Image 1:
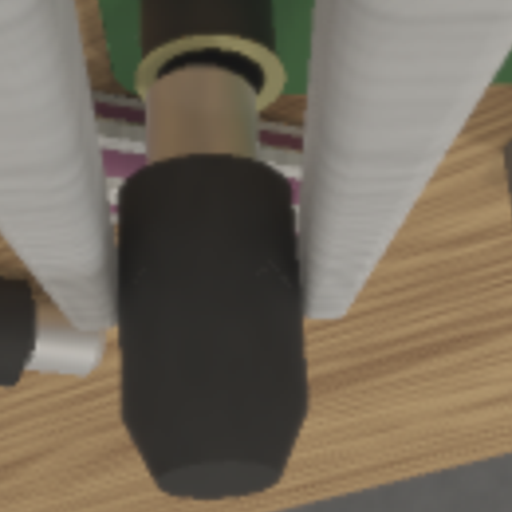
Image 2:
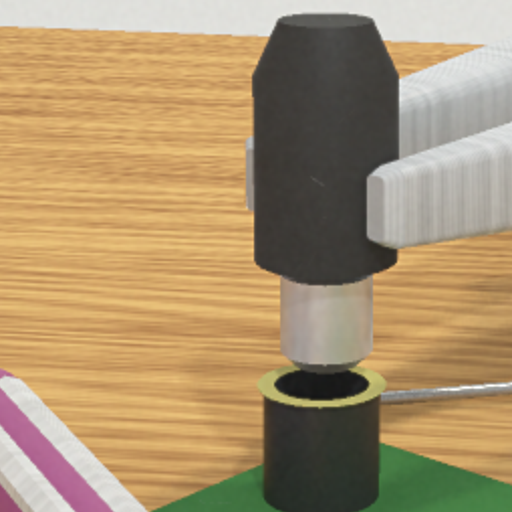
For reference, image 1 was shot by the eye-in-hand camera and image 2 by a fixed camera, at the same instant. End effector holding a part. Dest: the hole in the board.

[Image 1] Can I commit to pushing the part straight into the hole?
No. Shift the part 1.2 mm right and 2.1 mm farther from the camera. Then slide it straight in.
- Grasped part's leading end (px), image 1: (200, 86)
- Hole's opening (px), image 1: (210, 80)
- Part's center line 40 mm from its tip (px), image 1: (216, 433)
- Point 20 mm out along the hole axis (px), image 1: (218, 239)
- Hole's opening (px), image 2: (321, 384)
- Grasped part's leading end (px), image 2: (326, 362)
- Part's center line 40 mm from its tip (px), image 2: (325, 58)
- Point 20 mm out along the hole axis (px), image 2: (322, 234)
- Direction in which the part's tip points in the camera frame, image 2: [-0.01, 0.98, 0.22]
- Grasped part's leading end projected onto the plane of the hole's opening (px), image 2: (326, 377)
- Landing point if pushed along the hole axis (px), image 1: (199, 69)

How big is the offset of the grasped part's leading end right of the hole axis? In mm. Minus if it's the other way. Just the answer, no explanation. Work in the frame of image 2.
0.6

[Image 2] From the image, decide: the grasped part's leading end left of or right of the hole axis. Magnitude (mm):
Right, 0.6 mm
